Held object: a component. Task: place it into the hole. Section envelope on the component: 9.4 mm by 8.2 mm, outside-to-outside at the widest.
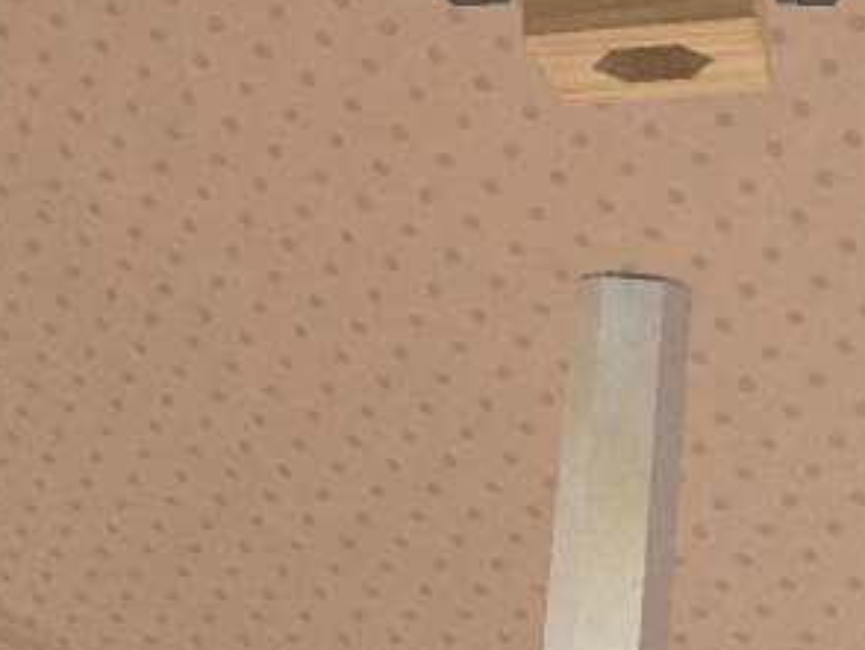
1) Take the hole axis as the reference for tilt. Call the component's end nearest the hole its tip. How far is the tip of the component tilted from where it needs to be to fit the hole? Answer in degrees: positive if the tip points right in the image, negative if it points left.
+6°
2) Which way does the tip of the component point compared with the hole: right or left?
Right
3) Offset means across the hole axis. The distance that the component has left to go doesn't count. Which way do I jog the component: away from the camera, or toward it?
toward
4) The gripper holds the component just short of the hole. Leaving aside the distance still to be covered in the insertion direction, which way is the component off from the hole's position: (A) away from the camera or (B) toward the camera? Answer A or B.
A
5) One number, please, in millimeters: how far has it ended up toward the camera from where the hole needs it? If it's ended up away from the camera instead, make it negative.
-6.8 mm
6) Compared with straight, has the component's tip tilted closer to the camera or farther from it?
Closer to the camera.
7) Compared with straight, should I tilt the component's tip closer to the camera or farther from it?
Farther from the camera.
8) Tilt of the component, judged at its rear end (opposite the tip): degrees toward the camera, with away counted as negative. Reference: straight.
-6°
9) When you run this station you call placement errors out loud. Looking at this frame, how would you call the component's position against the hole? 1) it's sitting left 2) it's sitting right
1
